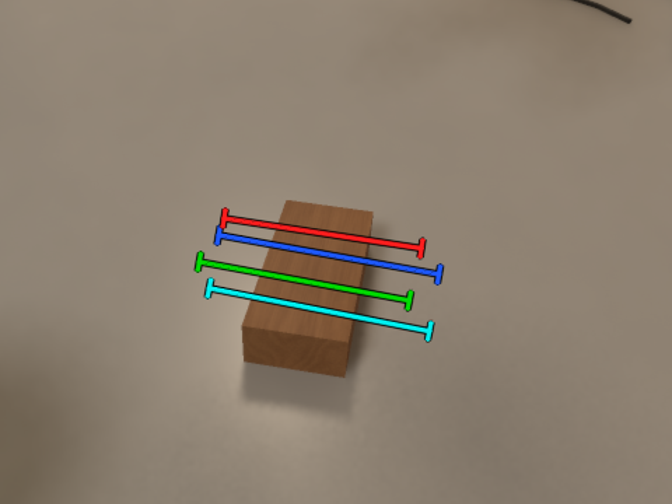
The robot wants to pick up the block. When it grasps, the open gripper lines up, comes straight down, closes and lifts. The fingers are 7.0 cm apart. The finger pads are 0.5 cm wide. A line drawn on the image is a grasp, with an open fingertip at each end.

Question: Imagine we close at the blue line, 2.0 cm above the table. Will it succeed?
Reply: No.
